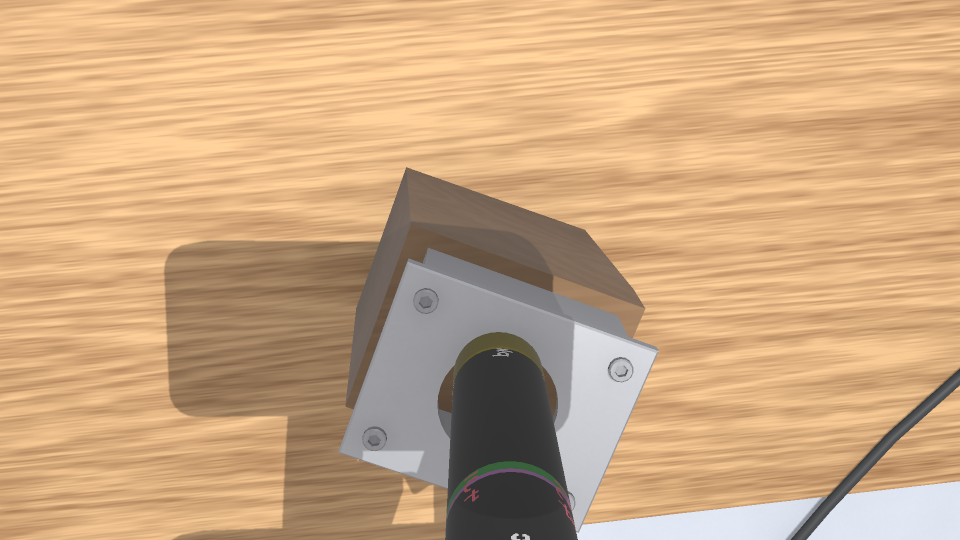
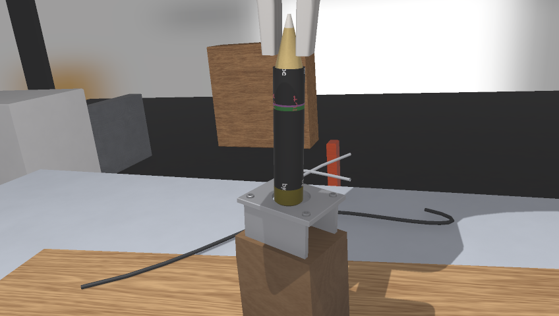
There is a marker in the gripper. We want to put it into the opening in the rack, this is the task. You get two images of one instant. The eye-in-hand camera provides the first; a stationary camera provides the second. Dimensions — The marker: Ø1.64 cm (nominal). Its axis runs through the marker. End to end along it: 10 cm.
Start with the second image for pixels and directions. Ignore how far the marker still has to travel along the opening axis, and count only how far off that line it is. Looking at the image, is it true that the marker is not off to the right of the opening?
Yes

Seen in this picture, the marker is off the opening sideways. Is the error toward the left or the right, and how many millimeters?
Toward the left, 1.6 mm

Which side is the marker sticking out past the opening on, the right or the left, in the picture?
left

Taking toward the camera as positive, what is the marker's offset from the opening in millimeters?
6.3 mm

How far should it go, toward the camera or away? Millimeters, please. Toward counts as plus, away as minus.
-6.3 mm

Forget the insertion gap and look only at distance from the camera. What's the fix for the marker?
Move it away from the camera.
